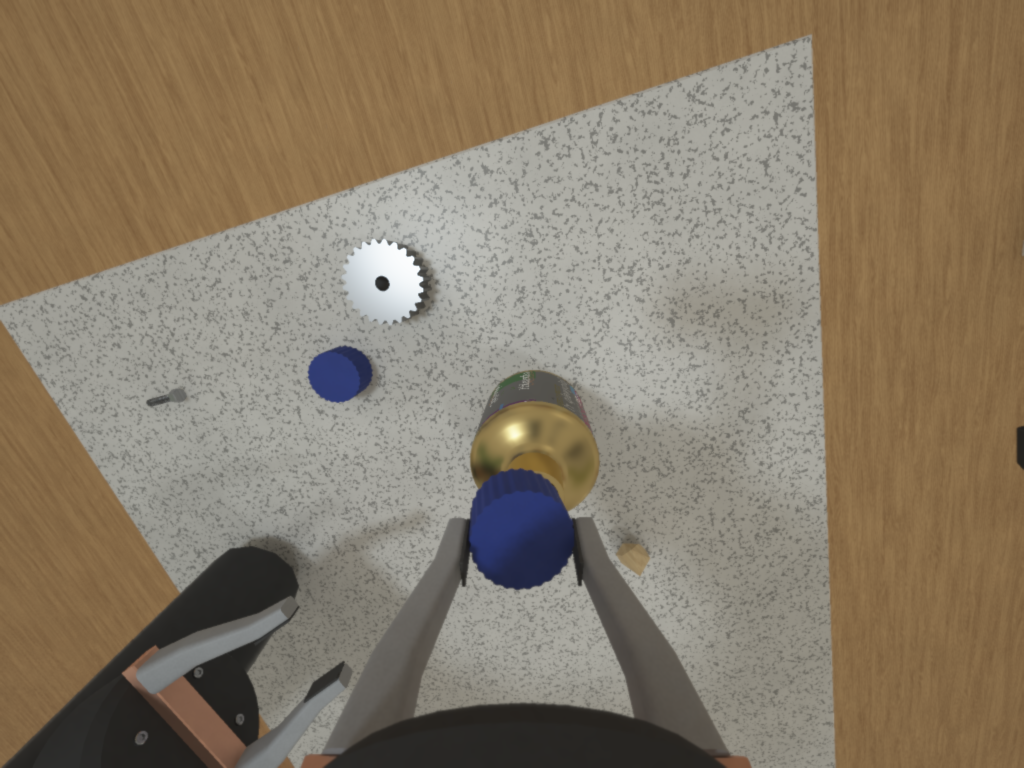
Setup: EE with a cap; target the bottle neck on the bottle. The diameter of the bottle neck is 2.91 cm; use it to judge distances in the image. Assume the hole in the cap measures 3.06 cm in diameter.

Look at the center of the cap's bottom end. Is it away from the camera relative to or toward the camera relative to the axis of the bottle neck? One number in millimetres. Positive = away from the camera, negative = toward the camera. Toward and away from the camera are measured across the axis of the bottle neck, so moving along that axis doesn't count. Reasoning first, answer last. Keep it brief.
Leading end at (516, 512), bottle neck at (534, 498)
Gap along the axis ≈ 27.2 mm
Pushed straight on, it lands at (519, 475)
Its miss has a component of 22.6 px toward the camera
Scale that way ≈ 1.87 px/mm
Offset = 22.6 / 1.87 = 12.1 mm
So: -12.1
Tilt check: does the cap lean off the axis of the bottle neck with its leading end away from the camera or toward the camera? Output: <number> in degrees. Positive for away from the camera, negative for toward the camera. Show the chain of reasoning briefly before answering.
Leading end at (516, 512)
20 mm back along its center line: (522, 540)
If it were straight, that would be at (513, 548)
The difference has a component of 8.1 px toward the camera
At about 2.43 px/mm, that's 8.1 / 2.43 = 3.3 mm
Its rear end leans asin(3.3 / 20) = 9° that way, so its leading end points away from the camera
So: 9
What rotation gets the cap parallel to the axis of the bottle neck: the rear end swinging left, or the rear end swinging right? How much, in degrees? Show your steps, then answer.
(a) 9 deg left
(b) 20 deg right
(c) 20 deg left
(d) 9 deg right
Leading end at (516, 512)
20 mm back along its center line: (522, 540)
If it were straight, that would be at (513, 548)
The difference has a component of 8.9 px right
At about 2.94 px/mm, that's 8.9 / 2.94 = 3.0 mm
Its rear end leans asin(3.0 / 20) = 9° that way, so its leading end points left
So: a
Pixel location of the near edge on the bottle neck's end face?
(535, 472)
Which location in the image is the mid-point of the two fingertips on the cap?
(520, 529)
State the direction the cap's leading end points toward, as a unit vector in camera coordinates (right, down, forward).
[-0.10, -0.14, 0.99]
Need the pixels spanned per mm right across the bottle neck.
2.1
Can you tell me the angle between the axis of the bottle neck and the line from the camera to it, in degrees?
34 deg
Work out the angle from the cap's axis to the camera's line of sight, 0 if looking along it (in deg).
27 deg
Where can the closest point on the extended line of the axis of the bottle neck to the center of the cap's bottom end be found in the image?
(533, 538)
